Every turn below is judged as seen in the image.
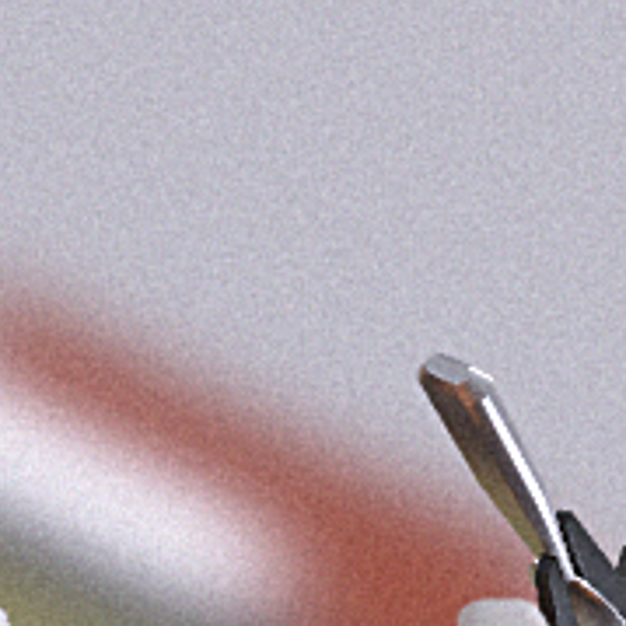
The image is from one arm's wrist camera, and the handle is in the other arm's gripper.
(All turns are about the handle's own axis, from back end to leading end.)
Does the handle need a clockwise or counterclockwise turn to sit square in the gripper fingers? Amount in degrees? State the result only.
16° counterclockwise
